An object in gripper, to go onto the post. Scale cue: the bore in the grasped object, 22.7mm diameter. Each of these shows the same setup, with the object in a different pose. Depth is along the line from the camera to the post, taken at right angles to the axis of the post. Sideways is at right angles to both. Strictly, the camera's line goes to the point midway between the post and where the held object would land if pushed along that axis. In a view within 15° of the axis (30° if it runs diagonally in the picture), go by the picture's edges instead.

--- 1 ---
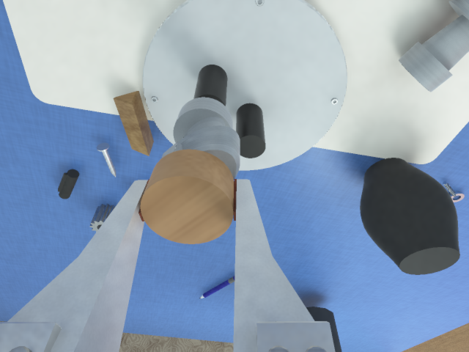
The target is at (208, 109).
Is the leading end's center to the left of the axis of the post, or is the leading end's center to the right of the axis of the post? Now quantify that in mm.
Left, 0.9 mm
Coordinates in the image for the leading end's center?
(205, 123)

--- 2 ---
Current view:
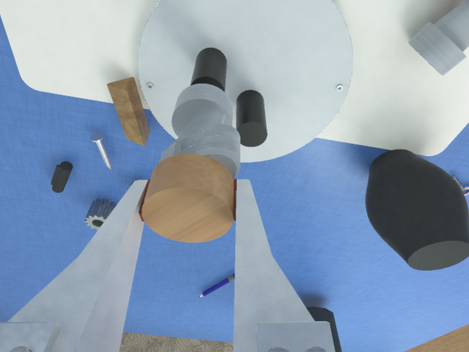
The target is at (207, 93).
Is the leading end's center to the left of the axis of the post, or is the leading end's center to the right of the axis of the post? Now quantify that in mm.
0.0 mm
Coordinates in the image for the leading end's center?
(204, 109)

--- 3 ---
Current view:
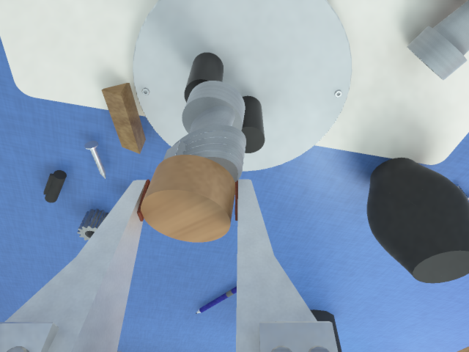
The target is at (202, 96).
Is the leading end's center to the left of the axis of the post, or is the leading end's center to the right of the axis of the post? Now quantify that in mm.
Right, 8.6 mm
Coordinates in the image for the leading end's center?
(216, 106)

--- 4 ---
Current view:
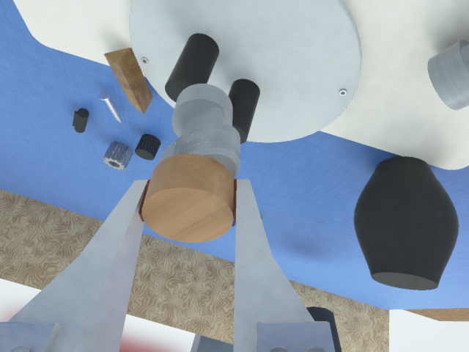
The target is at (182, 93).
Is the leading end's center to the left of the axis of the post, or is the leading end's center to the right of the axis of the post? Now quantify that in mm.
Right, 14.3 mm
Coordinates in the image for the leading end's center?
(204, 109)

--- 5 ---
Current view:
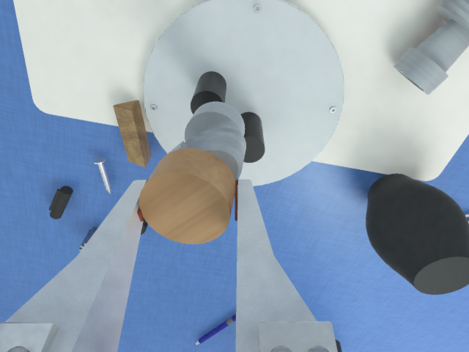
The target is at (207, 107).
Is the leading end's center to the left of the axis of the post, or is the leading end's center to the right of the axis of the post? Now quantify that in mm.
Right, 8.5 mm
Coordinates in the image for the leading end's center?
(218, 127)

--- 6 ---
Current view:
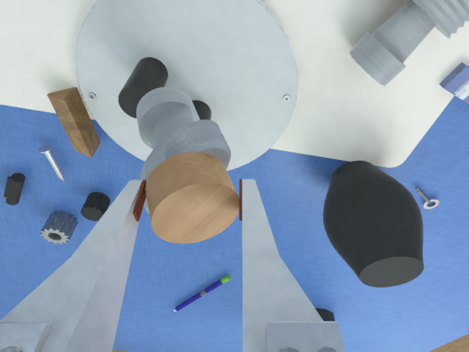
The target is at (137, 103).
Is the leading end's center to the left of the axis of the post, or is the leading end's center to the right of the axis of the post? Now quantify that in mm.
Right, 16.0 mm
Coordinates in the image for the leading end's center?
(166, 113)

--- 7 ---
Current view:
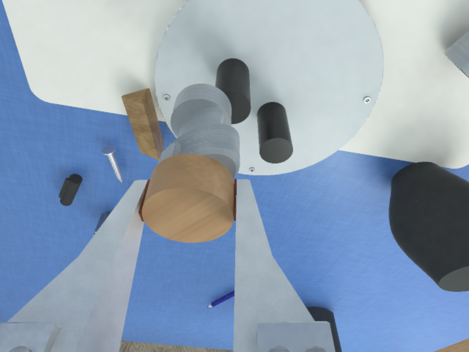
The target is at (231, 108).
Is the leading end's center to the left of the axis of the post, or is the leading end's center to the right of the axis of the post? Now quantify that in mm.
Left, 15.5 mm
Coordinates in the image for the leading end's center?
(203, 109)

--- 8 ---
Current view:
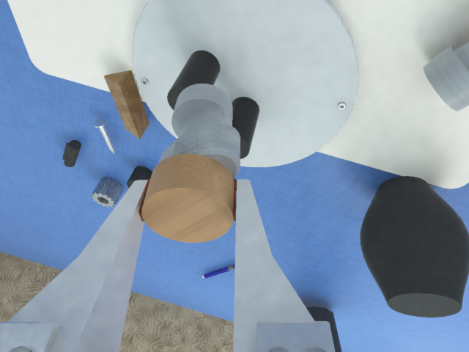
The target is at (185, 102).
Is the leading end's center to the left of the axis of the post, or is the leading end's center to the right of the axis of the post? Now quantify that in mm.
Right, 11.1 mm
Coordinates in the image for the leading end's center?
(204, 109)
